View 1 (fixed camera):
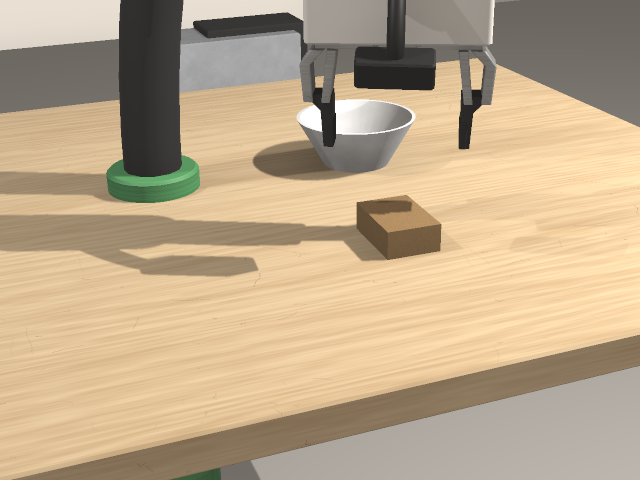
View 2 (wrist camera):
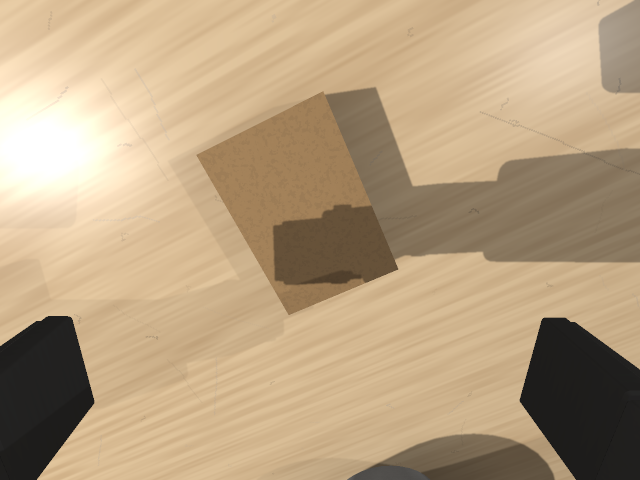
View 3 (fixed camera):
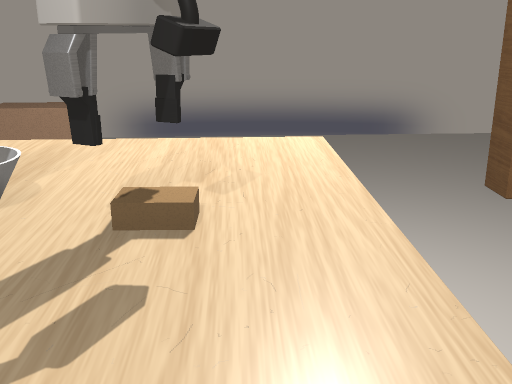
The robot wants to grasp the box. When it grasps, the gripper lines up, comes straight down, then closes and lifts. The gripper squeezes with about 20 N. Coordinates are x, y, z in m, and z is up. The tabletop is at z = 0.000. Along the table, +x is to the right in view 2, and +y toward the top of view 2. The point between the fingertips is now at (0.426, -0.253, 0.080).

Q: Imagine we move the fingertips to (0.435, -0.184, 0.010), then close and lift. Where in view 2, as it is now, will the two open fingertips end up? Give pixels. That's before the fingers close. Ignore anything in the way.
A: (188, 66) and (480, 72)

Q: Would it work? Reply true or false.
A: false
